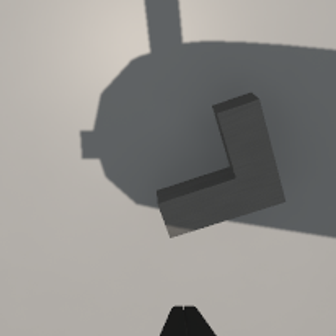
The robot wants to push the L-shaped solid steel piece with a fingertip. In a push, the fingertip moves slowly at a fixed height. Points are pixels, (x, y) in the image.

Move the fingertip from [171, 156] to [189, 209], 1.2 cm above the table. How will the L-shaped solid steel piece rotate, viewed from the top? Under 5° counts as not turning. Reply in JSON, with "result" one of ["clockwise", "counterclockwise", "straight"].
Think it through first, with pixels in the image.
In the image, it goes mostly down.
The center of mass is at [227, 175].
The push's line passes left of the center of mass.
Pushing down, left of the center of mass, turns it counterclockwise.
Answer: {"result": "counterclockwise"}
